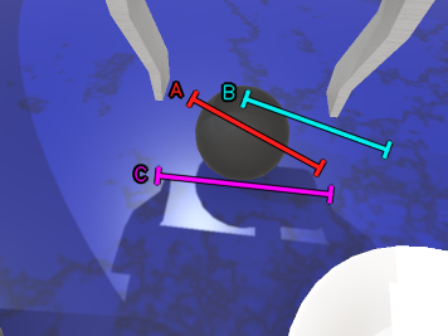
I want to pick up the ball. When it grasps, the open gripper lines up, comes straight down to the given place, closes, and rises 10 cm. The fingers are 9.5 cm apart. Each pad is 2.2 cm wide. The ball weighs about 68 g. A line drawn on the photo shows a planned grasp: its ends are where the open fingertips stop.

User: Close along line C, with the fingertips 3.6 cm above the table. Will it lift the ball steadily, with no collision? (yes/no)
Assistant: no
